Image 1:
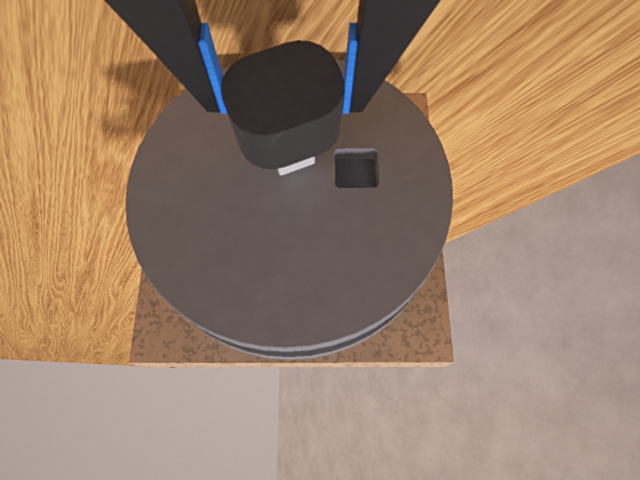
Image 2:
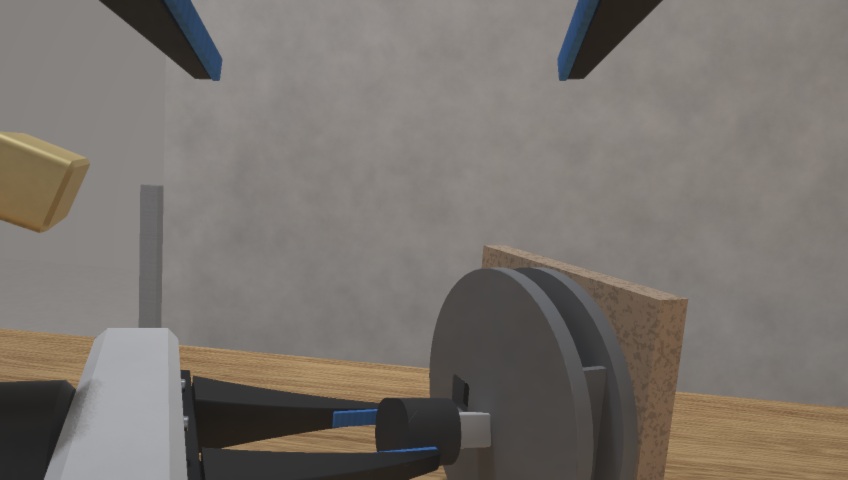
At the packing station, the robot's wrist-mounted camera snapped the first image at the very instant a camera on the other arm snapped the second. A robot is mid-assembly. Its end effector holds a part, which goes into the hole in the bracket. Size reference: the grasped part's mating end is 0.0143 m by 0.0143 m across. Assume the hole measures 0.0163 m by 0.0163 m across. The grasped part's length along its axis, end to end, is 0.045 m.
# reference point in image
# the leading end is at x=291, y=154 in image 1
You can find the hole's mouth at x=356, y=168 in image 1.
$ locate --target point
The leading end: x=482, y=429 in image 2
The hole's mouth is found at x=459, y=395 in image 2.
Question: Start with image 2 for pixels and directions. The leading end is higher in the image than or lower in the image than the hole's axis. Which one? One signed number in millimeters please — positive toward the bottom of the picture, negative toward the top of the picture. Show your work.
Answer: Leading end at x=482, y=429, hole at x=459, y=395
Gap along the axis ≈ 1.0 mm
Pushed straight in, it lands at x=484, y=428
Its miss has a component of 36.1 px toward the bottom of the picture
Scale that way ≈ 2.22 px/mm
Offset = 36.1 / 2.22 = 16.3 mm
=> 16.3

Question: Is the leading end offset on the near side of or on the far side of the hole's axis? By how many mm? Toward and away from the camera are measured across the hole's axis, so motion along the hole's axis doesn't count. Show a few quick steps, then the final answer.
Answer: Image 2: leading end at x=482, y=429, hole at x=459, y=395
Image 1: leading end at x=291, y=154, hole at x=356, y=168
Let g be the gap along the axis, d the offset away from image 2's camera, and s the offset downward in image 2
s ≈ 16.3 mm
In image 2 it looks -8.4 mm out along the axis: 0.89 g + 0.46 d - 0.01 s = -8.4
In image 1 it looks -25.3 mm across the axis (right is positive): 0.82 d - 0.57 s = -25.3
Solving: g = 0.8 mm, d = -19.5 mm
=> 19.5 mm to the near side

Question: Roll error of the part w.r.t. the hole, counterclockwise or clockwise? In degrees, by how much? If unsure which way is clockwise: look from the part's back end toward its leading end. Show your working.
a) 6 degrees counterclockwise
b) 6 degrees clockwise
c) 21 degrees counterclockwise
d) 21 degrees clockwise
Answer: Across its leading end, its midline runs from x=482, y=413 to x=482, y=444
Matched to the hole, that would run from x=485, y=414 to x=479, y=443
So it's rolled about 21° counterclockwise
=> c

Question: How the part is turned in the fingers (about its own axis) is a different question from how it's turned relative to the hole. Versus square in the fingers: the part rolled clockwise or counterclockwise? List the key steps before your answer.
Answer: Across its leading end, its midline runs from x=482, y=413 to x=482, y=444
Square in the fingers, that would run from x=485, y=414 to x=479, y=443
So it's rolled about 21° counterclockwise
=> counterclockwise

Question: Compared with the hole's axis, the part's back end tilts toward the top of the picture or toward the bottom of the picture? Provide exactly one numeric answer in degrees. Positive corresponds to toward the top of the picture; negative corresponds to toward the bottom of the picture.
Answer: 5

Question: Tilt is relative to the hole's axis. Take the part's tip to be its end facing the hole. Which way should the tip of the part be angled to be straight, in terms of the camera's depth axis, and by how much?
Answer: Toward the camera, 2°

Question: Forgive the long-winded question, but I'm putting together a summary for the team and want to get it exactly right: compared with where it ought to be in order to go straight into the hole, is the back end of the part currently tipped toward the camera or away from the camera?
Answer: Toward

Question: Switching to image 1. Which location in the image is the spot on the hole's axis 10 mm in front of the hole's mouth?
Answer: x=358, y=154

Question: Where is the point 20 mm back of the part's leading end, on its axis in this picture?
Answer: x=287, y=128

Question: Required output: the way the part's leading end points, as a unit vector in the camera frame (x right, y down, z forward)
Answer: [0.01, 0.26, 0.97]

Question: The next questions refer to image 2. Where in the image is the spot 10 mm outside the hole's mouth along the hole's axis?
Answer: x=441, y=397

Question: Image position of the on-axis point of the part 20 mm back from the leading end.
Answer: x=443, y=430

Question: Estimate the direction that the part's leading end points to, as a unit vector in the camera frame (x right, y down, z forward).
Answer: [0.90, 0.11, 0.43]

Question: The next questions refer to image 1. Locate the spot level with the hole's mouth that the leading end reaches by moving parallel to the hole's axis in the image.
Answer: x=291, y=155
